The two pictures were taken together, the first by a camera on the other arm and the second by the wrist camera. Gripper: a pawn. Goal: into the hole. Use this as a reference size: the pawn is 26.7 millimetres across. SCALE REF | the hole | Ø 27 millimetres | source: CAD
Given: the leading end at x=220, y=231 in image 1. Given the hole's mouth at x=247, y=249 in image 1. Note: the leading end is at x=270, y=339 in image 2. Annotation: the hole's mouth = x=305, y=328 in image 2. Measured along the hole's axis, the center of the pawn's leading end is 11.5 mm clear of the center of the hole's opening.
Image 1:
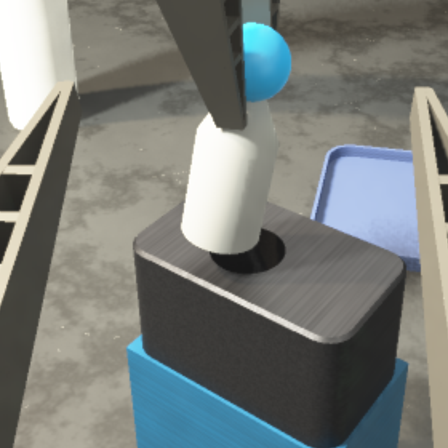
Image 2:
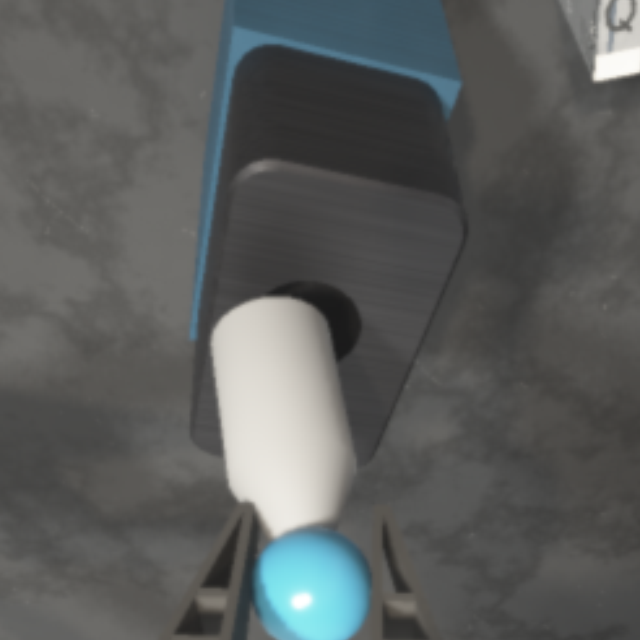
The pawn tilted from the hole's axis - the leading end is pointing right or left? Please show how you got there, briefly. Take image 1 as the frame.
Leading end at x=220, y=231
50 mm back along its center line: x=245, y=99
If it were straight, that would be at x=216, y=101
The difference has a component of 28.6 px right
At about 3.22 px/mm, that's 28.6 / 3.22 = 8.9 mm
Its rear end leans asin(8.9 / 50) = 10° that way, so its leading end points left
Answer: left
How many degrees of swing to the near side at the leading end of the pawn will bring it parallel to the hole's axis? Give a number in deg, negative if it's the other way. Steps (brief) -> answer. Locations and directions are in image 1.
If it were straight, the pawn would be seen about 53° from end-on
It's seen about 57° from end-on
Its rear end leans 57 - 53 = 4° to the far side, so its leading end points to the near side
Answer: -4
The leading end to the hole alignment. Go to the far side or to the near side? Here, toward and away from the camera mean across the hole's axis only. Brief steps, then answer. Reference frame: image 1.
Image 1: leading end at x=220, y=231, hole at x=247, y=249
Image 2: leading end at x=270, y=339, hole at x=305, y=328
Let g be the gap along the axis, d the offset away from image 1's camera, and s the offset to the right in image 1
s ≈ -9.4 mm
In image 1 it looks 6.0 mm out along the axis: 0.79 g + 0.62 d + 0.01 s = 6.0
In image 2 it looks -8.0 mm across the axis (right is positive): 0.92 d + 0.39 s = -8.0
Solving: g = 11.4 mm, d = -4.7 mm
Answer: far side
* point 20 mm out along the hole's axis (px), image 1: x=247, y=202
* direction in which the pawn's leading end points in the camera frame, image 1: [-0.18, 0.87, 0.46]
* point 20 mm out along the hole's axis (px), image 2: x=307, y=386
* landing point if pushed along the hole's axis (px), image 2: x=270, y=305
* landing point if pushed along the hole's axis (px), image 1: x=220, y=258
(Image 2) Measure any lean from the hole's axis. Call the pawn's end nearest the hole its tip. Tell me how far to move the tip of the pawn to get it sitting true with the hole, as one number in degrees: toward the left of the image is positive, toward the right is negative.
-7°
